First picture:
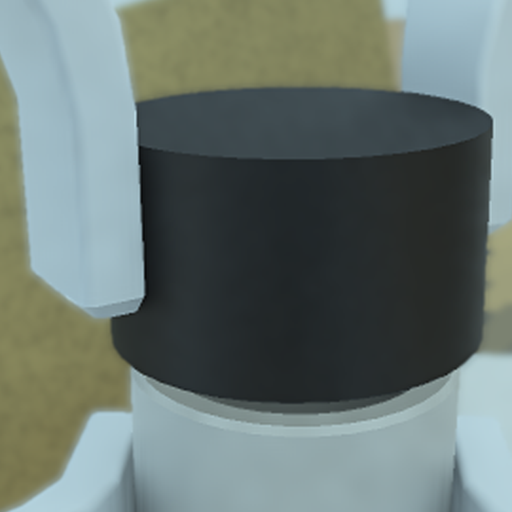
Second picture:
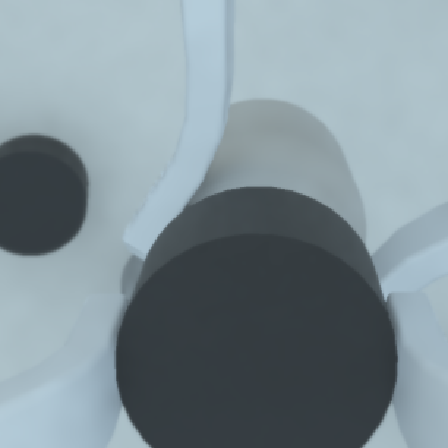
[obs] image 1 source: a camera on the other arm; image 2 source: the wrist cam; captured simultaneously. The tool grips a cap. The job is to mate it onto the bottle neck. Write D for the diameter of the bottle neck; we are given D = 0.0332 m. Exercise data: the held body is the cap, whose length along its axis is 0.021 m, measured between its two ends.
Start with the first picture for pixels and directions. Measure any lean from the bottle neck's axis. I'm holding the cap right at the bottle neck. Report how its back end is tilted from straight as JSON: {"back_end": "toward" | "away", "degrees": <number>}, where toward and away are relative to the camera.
{"back_end": "away", "degrees": 3}
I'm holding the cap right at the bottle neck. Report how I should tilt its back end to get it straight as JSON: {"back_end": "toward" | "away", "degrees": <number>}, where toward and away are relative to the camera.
{"back_end": "toward", "degrees": 3}
